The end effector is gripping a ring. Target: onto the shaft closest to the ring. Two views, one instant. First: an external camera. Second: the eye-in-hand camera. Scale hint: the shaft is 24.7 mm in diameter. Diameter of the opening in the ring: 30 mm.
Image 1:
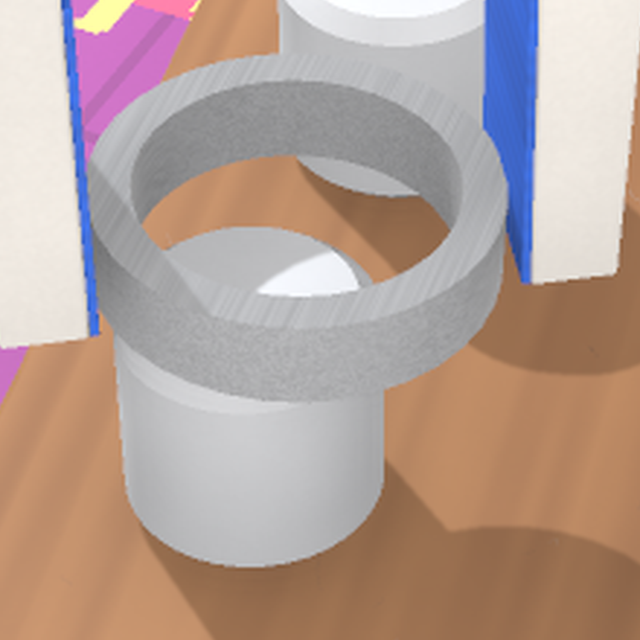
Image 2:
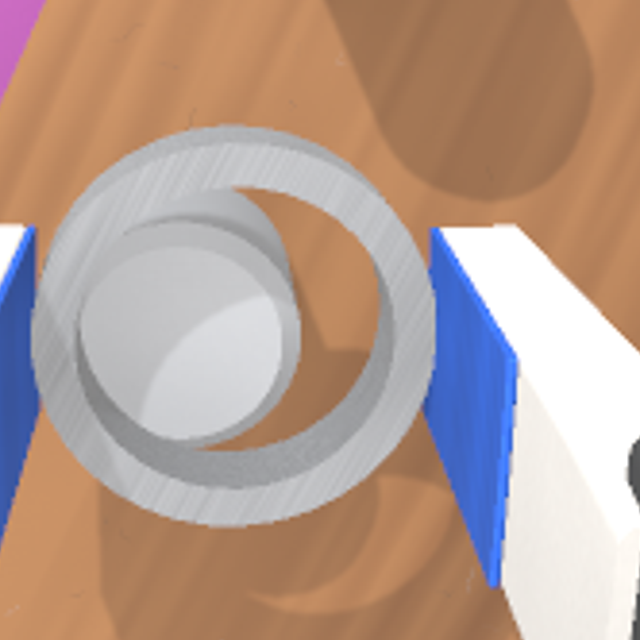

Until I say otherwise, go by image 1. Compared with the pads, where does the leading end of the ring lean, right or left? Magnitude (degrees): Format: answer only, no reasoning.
left, 2°
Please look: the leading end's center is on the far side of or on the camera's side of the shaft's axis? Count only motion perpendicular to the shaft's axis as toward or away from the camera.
far side
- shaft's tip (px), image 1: (247, 302)
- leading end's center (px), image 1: (295, 260)
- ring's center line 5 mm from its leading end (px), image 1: (296, 219)
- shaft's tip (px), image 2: (179, 345)
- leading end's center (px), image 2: (230, 313)
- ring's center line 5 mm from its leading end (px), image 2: (233, 329)
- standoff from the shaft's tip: 1.0 mm
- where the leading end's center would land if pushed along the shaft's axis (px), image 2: (229, 310)
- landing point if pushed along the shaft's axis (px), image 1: (295, 268)
